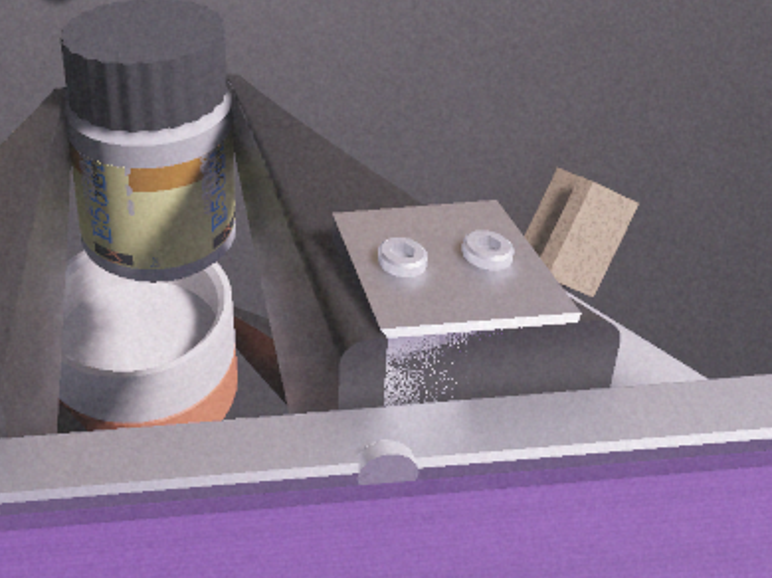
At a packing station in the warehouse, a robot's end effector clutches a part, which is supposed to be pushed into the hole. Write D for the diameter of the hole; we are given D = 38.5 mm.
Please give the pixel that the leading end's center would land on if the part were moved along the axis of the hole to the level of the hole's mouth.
(172, 356)

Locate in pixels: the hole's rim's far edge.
(127, 245)

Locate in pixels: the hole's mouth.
(132, 298)

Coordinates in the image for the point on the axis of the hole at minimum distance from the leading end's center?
(117, 187)

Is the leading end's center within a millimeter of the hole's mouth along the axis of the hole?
no

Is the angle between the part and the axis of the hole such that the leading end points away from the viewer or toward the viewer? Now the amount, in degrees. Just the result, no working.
away, 1°

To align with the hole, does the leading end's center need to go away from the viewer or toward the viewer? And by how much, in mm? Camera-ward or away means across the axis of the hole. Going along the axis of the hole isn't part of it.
away, 18.5 mm

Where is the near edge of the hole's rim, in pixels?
(138, 364)

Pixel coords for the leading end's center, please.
(158, 236)

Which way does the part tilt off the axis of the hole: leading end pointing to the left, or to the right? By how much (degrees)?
left, 2°

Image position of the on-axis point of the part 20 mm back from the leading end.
(151, 146)

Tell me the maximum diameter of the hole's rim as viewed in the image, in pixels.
172 px

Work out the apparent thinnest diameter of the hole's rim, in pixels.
118 px

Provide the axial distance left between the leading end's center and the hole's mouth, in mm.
29.7 mm
